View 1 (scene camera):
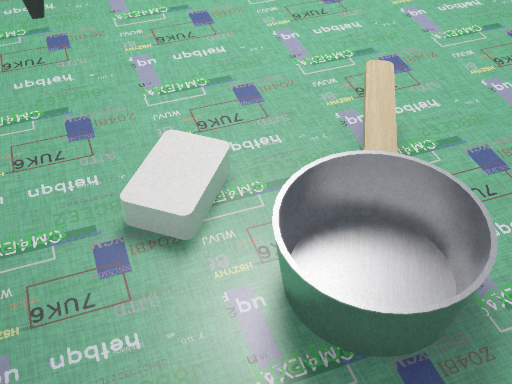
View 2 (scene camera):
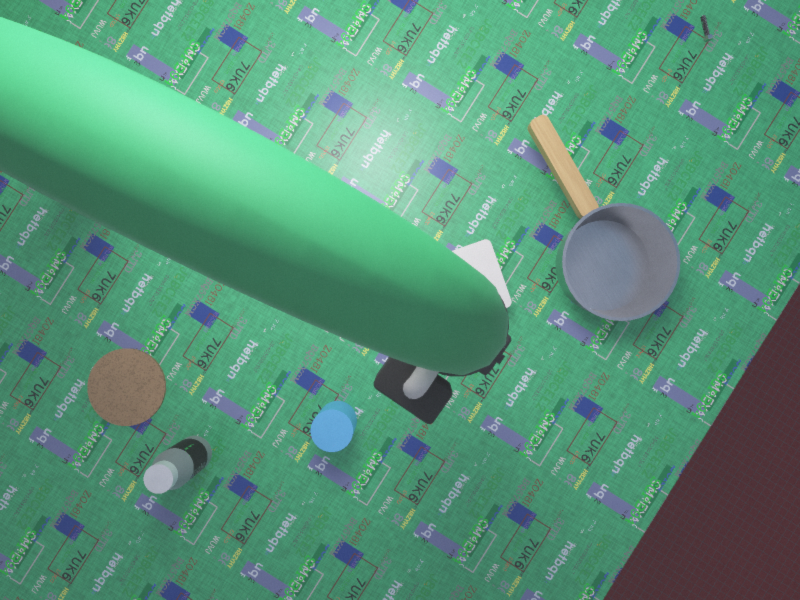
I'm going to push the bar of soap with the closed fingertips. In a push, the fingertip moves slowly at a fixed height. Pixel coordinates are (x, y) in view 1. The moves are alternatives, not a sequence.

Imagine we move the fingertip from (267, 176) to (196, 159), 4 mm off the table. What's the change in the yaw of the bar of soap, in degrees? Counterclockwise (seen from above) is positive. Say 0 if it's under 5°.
32

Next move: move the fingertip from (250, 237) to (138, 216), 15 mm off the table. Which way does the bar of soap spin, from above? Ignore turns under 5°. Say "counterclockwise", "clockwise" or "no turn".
clockwise

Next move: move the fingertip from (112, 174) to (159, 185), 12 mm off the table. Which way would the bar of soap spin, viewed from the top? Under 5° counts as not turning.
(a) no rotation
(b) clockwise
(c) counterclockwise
c

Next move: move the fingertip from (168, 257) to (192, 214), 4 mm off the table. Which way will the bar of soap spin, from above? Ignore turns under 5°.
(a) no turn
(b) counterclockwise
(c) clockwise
b

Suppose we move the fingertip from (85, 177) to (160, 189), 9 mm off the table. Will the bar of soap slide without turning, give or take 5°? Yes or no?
No

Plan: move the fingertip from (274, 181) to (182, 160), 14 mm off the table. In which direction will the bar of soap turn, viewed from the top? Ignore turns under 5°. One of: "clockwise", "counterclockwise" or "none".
counterclockwise

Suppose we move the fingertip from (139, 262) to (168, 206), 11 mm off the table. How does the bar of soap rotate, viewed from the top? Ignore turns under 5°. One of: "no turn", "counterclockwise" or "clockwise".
no turn

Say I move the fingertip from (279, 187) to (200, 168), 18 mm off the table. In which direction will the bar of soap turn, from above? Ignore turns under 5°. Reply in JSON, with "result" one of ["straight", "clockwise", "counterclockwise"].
{"result": "counterclockwise"}
